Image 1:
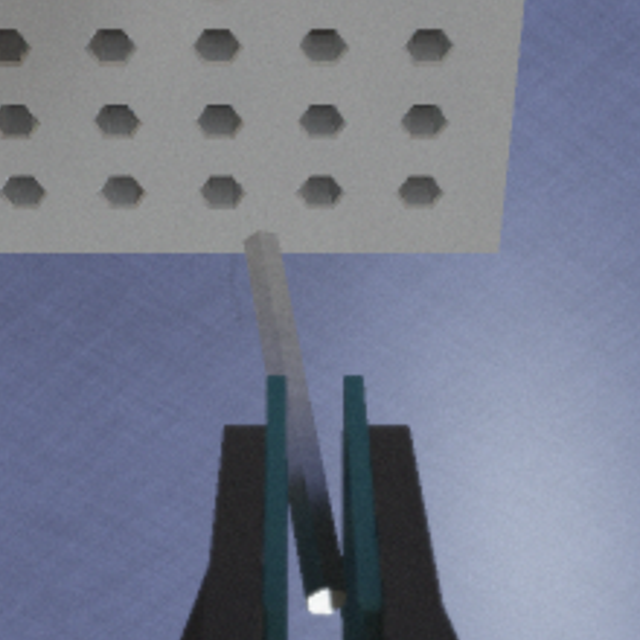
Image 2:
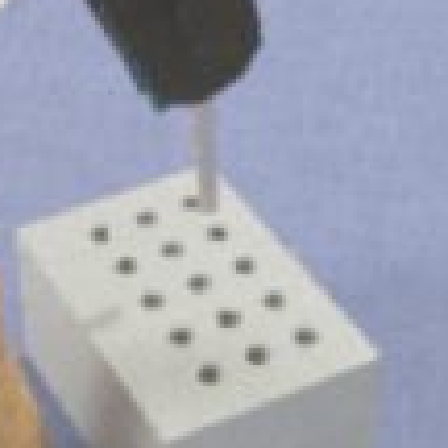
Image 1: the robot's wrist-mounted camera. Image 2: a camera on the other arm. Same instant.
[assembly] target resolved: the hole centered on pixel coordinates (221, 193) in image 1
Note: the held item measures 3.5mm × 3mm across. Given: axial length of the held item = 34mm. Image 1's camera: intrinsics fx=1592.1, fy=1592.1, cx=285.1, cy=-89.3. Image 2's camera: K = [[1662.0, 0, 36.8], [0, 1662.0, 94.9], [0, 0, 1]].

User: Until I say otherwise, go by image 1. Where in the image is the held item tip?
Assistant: [261, 242]
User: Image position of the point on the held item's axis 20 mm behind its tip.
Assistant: [297, 436]
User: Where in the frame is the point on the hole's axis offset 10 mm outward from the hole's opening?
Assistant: [217, 272]
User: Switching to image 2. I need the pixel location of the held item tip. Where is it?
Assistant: [208, 209]
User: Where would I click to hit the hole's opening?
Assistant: [245, 265]
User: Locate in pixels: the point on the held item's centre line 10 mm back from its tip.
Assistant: [205, 155]
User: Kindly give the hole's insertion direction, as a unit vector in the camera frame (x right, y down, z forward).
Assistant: [0.06, 0.81, 0.59]
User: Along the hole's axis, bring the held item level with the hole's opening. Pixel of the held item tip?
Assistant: [209, 260]
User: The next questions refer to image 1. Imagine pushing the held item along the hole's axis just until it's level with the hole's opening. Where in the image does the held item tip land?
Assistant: [262, 156]
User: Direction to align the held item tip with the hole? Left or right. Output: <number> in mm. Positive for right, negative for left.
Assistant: -3.7
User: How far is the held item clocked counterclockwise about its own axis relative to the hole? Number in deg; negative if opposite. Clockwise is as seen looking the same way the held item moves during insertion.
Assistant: -23
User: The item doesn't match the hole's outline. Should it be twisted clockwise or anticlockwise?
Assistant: anticlockwise
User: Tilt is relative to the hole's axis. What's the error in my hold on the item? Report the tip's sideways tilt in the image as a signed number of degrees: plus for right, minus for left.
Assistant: -9°
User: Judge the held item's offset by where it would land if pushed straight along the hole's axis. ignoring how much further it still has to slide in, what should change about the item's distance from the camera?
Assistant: make it farther
